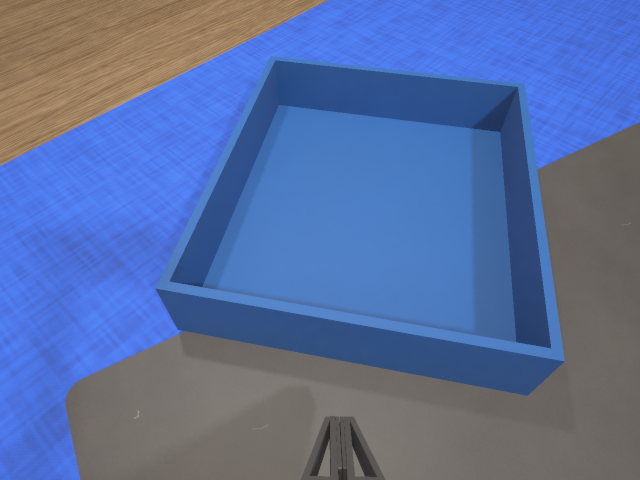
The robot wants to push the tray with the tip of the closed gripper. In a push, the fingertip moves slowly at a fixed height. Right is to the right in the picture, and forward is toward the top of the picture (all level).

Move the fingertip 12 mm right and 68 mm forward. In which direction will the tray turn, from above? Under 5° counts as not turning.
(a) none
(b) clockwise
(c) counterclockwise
a
